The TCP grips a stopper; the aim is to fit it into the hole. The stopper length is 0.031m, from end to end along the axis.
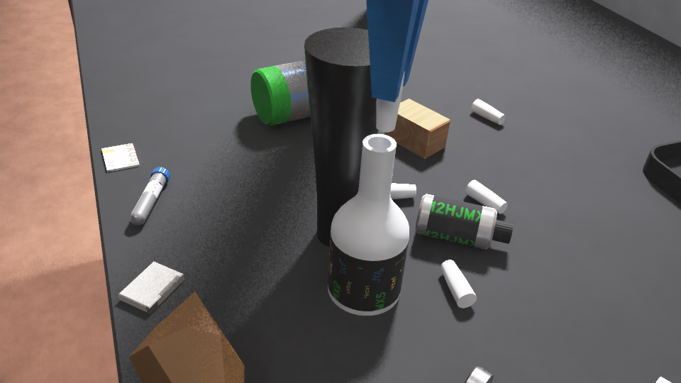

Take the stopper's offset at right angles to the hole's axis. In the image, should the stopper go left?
Yes

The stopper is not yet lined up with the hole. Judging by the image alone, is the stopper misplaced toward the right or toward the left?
Toward the right

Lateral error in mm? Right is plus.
2 mm
